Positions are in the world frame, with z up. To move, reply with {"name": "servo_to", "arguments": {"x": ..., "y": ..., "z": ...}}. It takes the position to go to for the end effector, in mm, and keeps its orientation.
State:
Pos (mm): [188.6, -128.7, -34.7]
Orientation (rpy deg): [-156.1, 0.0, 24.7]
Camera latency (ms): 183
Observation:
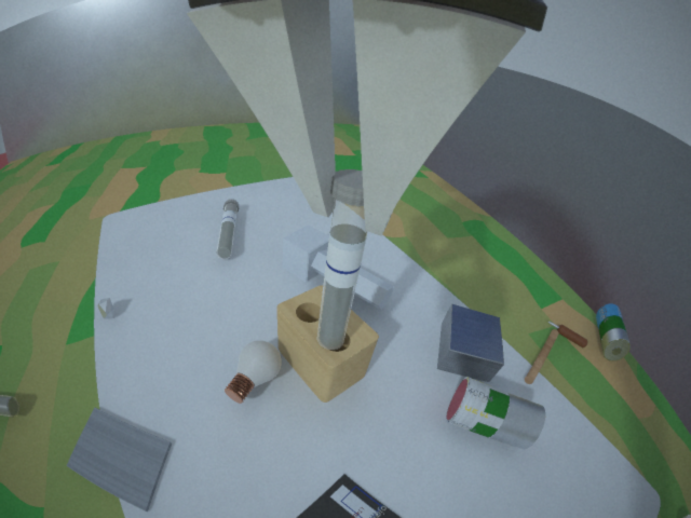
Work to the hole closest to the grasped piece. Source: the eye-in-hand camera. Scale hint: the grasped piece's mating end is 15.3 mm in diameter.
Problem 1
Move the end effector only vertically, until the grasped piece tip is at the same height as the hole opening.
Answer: {"name": "servo_to", "arguments": {"x": 188.6, "y": -128.7, "z": -36.2}}

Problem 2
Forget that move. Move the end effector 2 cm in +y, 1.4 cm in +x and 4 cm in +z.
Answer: {"name": "servo_to", "arguments": {"x": 202.6, "y": -108.7, "z": 5.3}}
